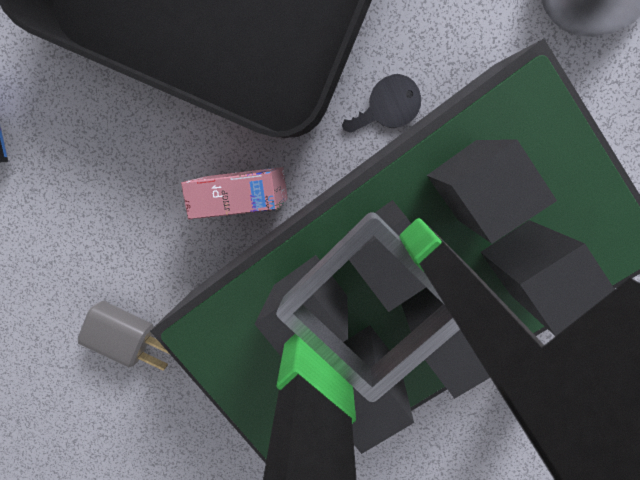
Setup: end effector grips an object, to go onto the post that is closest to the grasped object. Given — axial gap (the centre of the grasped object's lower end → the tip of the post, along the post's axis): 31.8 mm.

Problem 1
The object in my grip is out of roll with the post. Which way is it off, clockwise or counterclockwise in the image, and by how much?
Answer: Counterclockwise, by 9.0°.

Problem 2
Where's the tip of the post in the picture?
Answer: [397, 265]

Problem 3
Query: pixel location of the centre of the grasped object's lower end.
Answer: [371, 300]

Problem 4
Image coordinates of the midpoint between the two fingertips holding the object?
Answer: [374, 308]

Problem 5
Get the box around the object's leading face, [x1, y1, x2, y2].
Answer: [280, 209, 465, 383]

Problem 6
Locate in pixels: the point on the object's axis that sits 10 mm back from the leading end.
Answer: [372, 314]

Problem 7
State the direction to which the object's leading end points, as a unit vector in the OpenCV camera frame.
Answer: [0.07, -0.21, 0.97]

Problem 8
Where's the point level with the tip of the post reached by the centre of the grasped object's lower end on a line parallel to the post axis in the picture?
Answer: [365, 267]

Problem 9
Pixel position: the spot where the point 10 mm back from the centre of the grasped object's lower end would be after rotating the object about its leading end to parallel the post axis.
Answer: [373, 315]

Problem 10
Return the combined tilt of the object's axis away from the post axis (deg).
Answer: 1.1°
